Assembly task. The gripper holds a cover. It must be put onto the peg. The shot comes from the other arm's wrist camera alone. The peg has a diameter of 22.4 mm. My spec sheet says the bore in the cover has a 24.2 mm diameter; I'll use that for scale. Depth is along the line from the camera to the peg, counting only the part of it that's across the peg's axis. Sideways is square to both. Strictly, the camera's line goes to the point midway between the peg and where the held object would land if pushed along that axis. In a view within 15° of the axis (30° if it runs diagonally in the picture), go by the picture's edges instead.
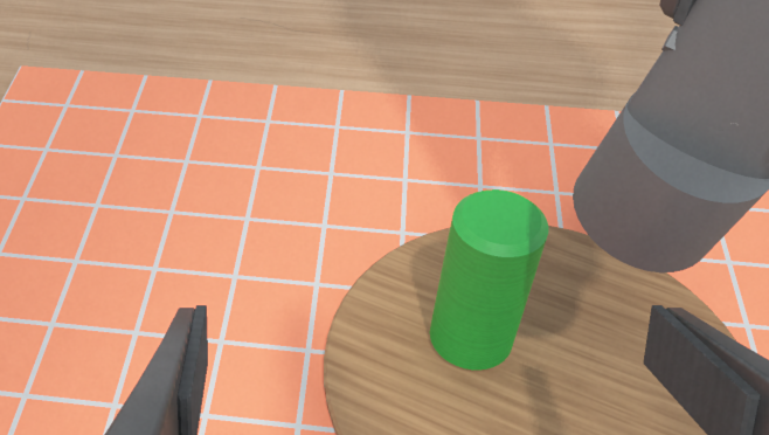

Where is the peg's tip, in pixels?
(501, 216)
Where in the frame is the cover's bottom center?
(641, 213)
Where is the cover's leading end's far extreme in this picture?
(655, 165)
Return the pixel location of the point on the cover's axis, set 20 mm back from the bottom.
(693, 148)
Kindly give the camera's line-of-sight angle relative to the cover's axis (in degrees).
46°
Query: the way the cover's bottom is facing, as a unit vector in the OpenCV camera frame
[-0.12, 0.54, 0.83]
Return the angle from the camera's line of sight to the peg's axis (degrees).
47°
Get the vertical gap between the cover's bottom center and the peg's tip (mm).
23 mm
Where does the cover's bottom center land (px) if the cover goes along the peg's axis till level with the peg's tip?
(609, 289)
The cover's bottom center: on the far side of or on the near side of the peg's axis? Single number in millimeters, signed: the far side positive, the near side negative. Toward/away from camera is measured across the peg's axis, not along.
-12
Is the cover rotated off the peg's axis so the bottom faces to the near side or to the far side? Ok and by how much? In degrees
Far side, 5°
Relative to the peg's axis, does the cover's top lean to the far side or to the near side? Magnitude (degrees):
Near side, 5°
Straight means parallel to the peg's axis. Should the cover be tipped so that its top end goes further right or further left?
left
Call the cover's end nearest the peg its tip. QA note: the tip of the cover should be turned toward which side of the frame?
Right
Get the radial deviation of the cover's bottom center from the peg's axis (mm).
30 mm
